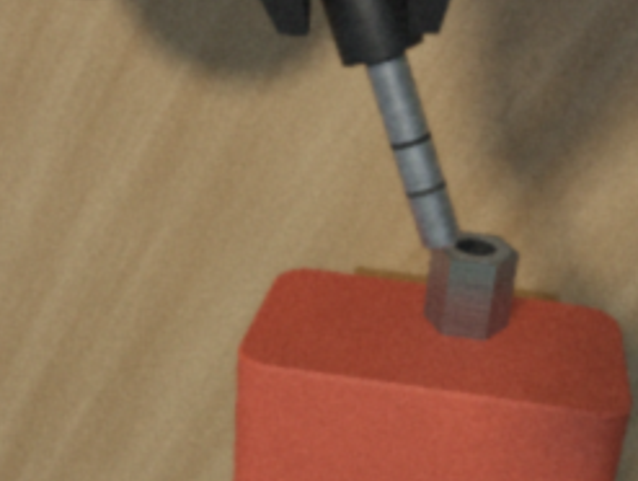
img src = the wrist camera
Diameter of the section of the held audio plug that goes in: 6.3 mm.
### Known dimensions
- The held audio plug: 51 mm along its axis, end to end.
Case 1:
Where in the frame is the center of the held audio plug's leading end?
[443, 245]
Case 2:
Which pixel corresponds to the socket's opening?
[475, 247]
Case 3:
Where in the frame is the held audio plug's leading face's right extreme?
[457, 241]
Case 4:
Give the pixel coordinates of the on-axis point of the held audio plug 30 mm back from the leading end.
[383, 53]
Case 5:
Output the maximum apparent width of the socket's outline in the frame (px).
42 px
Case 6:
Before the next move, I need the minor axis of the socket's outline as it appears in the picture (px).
17 px
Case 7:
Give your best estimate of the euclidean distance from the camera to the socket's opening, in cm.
16.8 cm
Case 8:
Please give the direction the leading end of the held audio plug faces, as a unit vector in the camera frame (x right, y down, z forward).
[0.29, 0.90, 0.34]
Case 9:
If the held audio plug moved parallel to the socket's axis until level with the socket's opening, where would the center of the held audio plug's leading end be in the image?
[441, 260]
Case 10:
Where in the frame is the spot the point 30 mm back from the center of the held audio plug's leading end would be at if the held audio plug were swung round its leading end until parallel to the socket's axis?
[468, 49]
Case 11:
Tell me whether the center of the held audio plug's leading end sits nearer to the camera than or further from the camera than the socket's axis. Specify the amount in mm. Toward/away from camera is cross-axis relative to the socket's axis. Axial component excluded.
Nearer, 7 mm
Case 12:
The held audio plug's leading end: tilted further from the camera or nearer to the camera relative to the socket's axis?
Nearer
